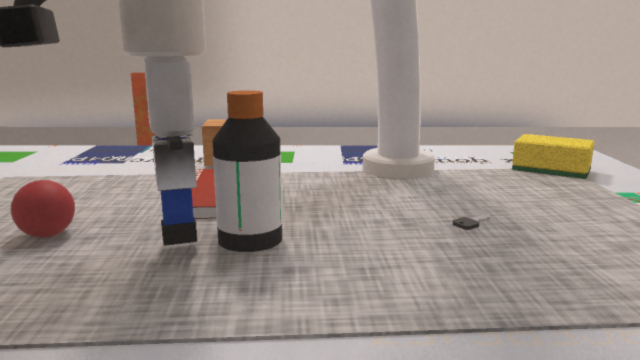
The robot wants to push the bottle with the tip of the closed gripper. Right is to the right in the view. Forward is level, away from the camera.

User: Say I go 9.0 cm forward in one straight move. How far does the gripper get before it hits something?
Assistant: About 6.0 cm
